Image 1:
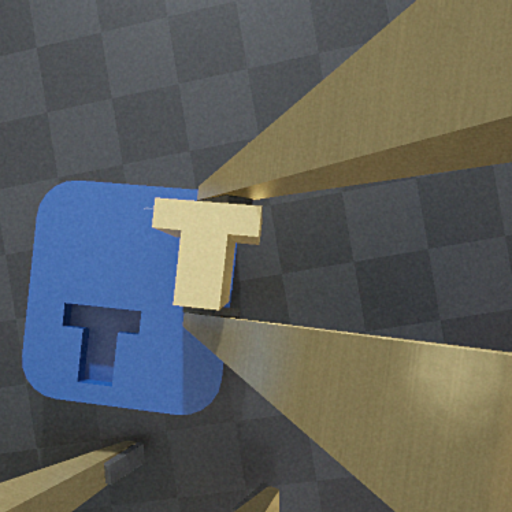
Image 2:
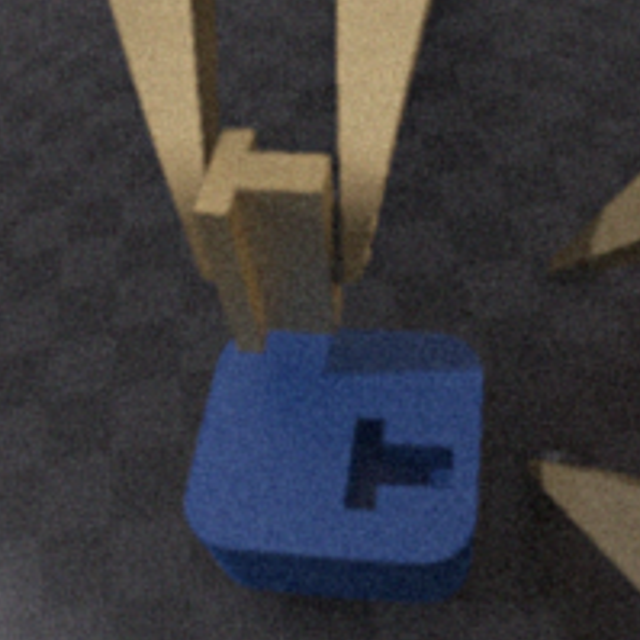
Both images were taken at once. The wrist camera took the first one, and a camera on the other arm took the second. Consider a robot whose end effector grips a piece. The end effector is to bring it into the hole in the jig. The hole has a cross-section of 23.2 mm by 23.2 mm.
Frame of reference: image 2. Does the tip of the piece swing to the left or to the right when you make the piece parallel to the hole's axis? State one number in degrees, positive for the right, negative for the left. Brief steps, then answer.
Tip at [292, 314]
30 mm back along its center line: [276, 231]
If it were straight, that would be at [270, 225]
The difference has a component of 5.5 px to the right
At about 4.88 px/mm, that's 5.5 / 4.88 = 1.1 mm
Its back end leans asin(1.1 / 30) = 2° that way, so its tip points to the left
Final answer: 2
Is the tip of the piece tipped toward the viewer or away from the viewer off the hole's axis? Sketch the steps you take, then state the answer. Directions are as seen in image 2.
Tip at [292, 314]
30 mm back along its center line: [276, 231]
If it were straight, that would be at [270, 225]
The difference has a component of 6.0 px toward the viewer
At about 3.38 px/mm, that's 6.0 / 3.38 = 1.8 mm
Its back end leans asin(1.8 / 30) = 3° that way, so its tip points away from the viewer
Final answer: Away
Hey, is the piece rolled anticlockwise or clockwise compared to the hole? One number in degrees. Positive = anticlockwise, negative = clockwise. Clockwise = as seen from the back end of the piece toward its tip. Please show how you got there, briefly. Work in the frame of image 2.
Across its tip, its midline runs from [247, 311] to [339, 318]
Matched to the hole, that would run from [246, 311] to [339, 318]
So it's rolled about 0°
Final answer: 0
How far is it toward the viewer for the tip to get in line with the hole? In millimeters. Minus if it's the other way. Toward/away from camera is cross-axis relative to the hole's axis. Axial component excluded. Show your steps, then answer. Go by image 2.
Tip at [292, 314], hole at [400, 464]
Gap along the axis ≈ 11.9 mm
Pushed straight in, it lands at [300, 344]
Its miss has a component of 138.1 px away from the viewer
Scale that way ≈ 3.61 px/mm
Offset = 138.1 / 3.61 = 38.3 mm
Final answer: 38.3
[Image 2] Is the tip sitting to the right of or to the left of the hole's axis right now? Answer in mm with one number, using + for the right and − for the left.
-17.7
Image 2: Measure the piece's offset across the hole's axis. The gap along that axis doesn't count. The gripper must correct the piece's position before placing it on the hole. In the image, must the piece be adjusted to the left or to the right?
To the right
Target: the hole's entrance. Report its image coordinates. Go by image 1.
[98, 345]
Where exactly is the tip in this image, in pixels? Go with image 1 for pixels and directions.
[215, 259]
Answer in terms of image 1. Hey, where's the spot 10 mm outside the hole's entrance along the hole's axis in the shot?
[92, 347]
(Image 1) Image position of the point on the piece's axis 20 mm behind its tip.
[210, 257]
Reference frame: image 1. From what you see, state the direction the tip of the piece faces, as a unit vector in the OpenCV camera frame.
[0.23, -0.06, 0.97]
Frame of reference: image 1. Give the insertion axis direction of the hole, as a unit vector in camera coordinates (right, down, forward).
[0.18, -0.01, 0.98]
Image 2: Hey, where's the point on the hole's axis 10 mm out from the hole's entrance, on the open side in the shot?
[398, 443]
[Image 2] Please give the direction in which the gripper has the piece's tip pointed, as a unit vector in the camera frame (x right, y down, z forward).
[-0.05, 0.45, 0.89]
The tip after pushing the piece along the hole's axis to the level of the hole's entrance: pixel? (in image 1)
[215, 261]
